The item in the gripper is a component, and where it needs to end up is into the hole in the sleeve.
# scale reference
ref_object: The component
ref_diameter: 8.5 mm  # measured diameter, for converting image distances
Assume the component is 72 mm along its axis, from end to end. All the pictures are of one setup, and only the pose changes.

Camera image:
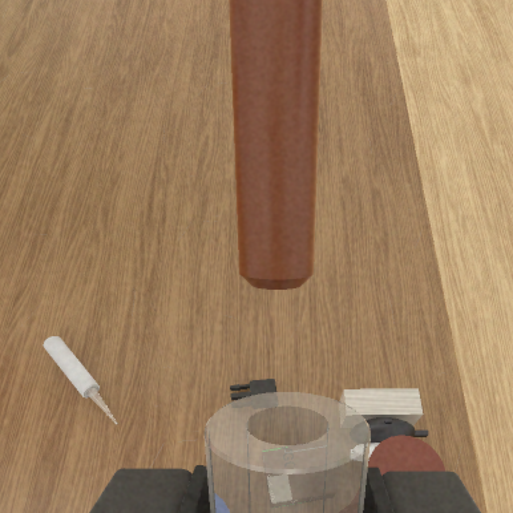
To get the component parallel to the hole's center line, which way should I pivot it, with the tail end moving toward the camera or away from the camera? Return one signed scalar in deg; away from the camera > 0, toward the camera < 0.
0
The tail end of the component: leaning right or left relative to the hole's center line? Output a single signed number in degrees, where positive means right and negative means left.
0
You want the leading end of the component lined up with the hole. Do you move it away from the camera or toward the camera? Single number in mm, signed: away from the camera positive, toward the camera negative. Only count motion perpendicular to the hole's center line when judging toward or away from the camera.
-2
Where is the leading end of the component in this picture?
[276, 284]

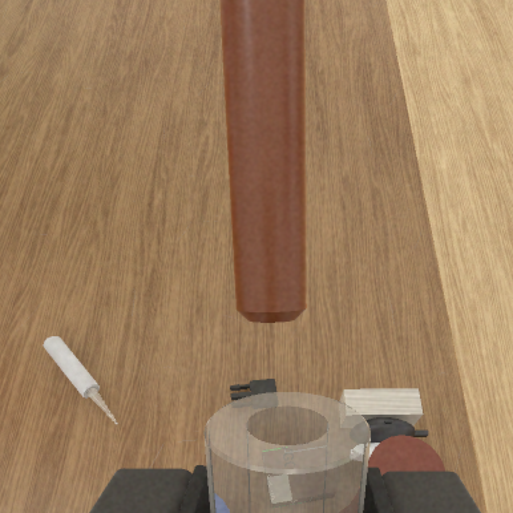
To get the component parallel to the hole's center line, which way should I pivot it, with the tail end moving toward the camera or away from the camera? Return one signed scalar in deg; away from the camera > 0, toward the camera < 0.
-8
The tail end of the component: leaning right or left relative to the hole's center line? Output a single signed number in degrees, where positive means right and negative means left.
-1
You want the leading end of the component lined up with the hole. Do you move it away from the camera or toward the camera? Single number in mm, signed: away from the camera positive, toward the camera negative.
-3
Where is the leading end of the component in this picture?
[271, 319]

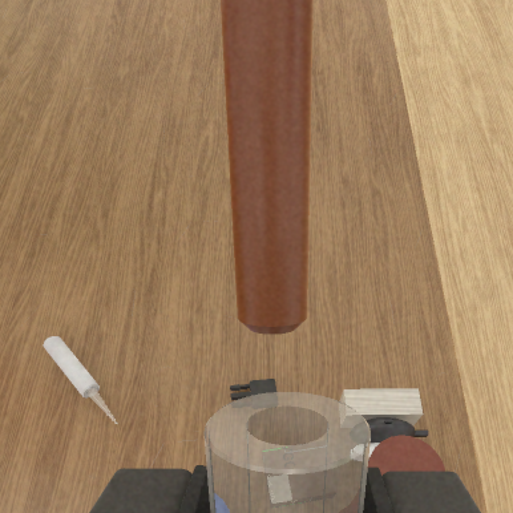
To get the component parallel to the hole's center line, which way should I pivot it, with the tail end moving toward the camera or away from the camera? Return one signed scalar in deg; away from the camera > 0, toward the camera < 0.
+1
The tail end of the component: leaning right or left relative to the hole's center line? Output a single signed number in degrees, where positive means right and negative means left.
-1
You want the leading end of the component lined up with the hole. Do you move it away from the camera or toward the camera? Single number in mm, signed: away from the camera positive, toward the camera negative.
-3
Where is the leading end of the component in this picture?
[272, 327]

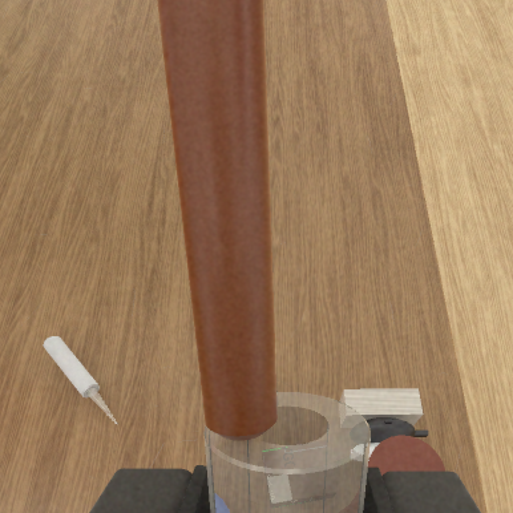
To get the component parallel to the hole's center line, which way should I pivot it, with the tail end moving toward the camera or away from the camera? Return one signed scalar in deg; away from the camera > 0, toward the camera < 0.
0
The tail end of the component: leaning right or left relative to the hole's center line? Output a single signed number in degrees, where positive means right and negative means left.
-2
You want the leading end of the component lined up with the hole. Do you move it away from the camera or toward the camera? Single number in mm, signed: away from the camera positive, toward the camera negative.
+3
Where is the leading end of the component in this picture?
[242, 428]

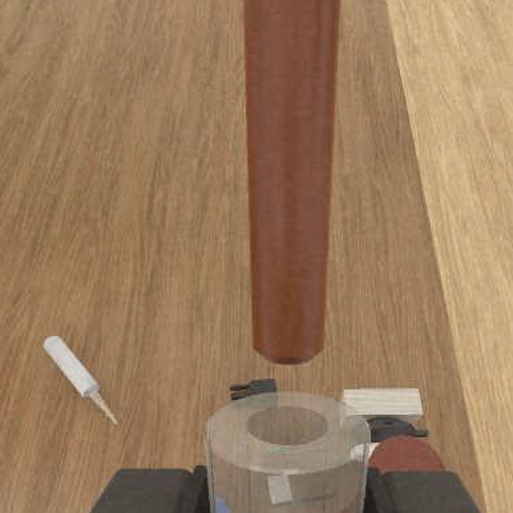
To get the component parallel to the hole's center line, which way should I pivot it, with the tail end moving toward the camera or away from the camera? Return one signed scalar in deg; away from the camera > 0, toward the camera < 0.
0
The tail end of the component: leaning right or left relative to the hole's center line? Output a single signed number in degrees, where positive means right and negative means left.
0
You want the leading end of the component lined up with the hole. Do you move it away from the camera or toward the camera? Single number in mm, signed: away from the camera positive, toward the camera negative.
0
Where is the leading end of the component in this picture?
[288, 356]

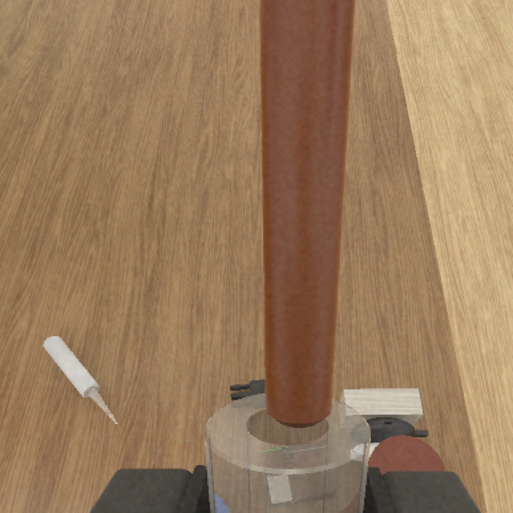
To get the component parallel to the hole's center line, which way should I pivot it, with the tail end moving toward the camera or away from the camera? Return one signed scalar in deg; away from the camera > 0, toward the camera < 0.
0
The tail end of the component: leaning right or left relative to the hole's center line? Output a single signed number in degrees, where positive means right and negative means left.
0
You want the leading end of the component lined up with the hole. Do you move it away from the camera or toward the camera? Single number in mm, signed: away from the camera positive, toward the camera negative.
-1
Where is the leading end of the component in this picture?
[298, 417]

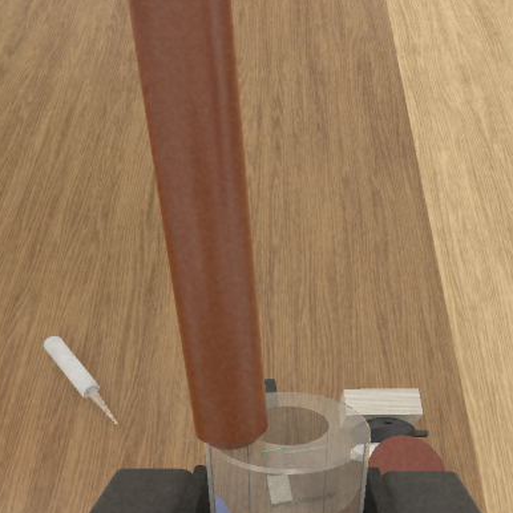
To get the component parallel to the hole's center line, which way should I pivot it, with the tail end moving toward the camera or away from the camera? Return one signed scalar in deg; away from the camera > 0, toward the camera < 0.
-4
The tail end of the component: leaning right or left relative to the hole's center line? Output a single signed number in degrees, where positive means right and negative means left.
-4
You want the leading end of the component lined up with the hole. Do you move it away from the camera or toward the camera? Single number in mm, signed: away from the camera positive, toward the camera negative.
+4
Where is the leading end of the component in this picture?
[233, 438]

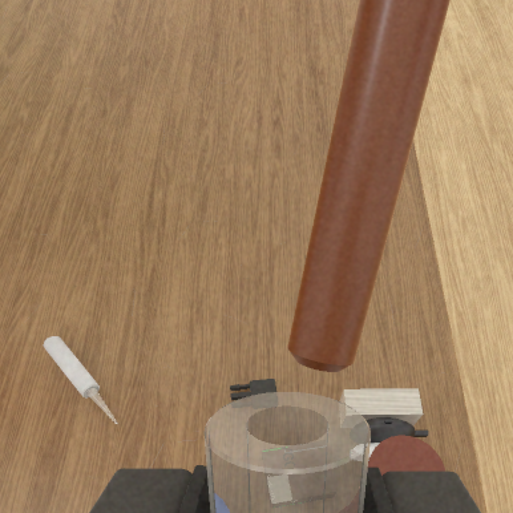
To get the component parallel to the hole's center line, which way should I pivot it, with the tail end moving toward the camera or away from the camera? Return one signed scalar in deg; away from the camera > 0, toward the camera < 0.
-6
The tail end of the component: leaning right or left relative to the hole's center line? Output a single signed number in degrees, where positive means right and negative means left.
+11
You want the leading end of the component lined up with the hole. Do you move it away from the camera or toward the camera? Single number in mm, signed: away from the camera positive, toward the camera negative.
-2
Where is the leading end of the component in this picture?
[318, 364]
